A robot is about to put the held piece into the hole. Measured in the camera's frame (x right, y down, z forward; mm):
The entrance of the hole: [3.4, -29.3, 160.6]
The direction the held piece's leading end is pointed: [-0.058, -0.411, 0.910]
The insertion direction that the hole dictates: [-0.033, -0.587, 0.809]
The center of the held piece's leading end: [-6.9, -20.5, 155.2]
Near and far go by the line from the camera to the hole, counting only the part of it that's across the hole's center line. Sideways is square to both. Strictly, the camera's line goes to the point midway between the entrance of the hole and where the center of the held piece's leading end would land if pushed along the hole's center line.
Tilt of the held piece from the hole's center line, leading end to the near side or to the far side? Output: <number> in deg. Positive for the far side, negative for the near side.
12
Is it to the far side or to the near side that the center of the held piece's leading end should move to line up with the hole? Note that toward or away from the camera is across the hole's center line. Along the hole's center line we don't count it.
Near side
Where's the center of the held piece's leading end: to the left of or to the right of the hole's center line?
Left
